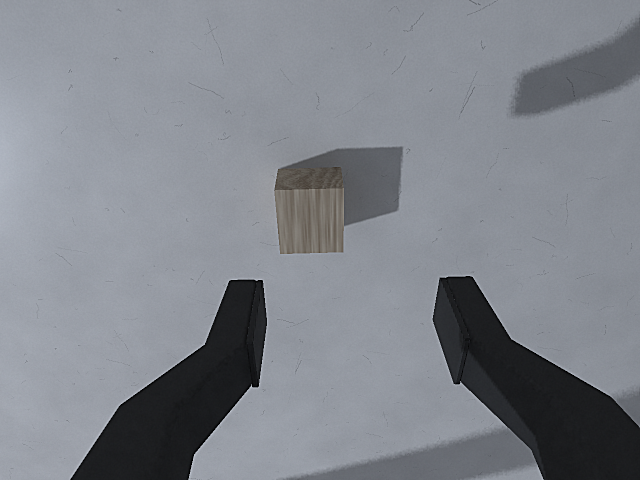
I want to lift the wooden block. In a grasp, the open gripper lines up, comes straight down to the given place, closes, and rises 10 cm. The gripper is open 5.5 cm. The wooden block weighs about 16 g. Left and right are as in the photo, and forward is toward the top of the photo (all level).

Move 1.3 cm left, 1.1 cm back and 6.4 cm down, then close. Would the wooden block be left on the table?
Yes

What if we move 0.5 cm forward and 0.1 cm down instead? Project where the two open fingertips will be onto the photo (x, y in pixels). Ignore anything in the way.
(264, 287) and (436, 285)

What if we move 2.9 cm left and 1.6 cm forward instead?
(164, 262) and (345, 259)
